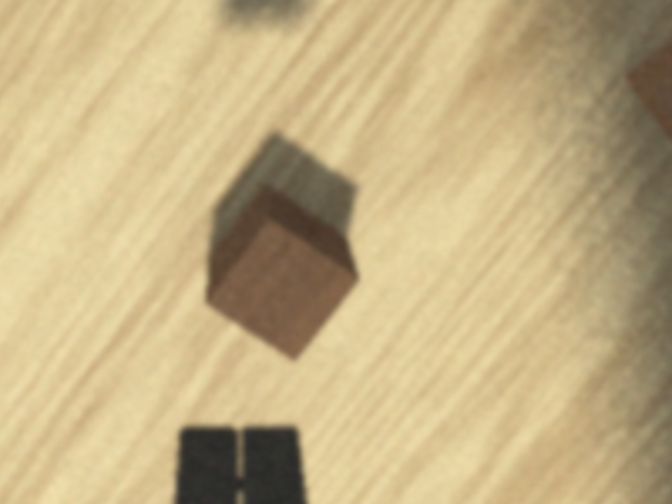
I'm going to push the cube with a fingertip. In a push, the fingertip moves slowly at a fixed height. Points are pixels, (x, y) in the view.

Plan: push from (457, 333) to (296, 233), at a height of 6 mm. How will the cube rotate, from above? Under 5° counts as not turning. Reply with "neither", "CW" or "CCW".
CCW
